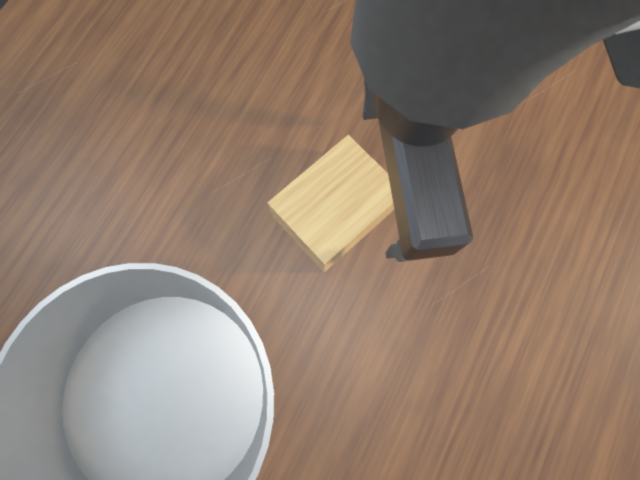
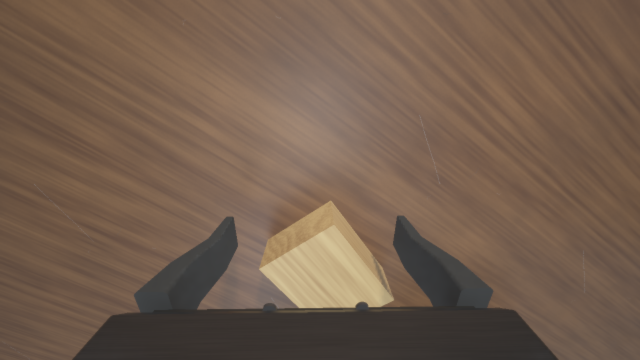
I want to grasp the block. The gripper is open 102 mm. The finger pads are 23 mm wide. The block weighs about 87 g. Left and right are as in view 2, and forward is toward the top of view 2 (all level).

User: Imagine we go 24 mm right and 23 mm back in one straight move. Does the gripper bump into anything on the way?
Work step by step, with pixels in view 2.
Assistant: Path of the gripper's tip: [315, 231] to [351, 259]
Height above the table: 25 mm to 25 mm
After 20 mm, a finger hits the block at [262, 262].
Answer: Yes
